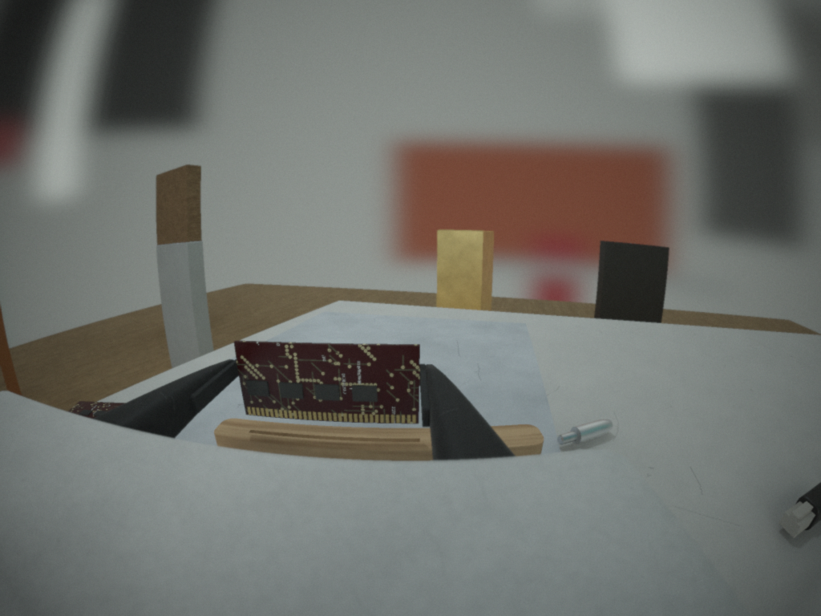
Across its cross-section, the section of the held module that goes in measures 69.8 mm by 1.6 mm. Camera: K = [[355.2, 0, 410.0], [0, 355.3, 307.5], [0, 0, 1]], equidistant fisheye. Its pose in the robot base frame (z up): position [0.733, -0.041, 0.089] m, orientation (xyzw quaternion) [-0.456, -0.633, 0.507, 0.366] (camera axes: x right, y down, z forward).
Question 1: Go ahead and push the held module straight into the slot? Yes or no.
Yes. It's lined up and straight, so guide it straight in.
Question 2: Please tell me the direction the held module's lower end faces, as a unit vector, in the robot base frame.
[0.00, -0.01, -1.00]
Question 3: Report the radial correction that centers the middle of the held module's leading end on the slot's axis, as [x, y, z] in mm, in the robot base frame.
[0.0, 0.1, 0.0]
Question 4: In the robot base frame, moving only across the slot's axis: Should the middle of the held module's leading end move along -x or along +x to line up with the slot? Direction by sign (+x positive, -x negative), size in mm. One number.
0.0
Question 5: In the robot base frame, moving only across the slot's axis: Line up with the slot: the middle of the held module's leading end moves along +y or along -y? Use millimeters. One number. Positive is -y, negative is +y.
-0.1
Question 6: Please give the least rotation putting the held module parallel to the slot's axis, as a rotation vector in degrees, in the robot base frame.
[0, 0, 0]
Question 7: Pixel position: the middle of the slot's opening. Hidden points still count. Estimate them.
(330, 437)
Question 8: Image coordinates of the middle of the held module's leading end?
(328, 420)
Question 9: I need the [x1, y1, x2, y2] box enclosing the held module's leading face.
[248, 413, 415, 424]
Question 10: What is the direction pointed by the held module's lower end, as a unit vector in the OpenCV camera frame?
[0.00, 0.97, 0.22]
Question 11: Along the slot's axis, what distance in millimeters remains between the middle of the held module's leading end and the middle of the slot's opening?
8.1 mm
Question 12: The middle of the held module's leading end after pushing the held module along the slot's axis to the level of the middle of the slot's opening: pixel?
(330, 437)
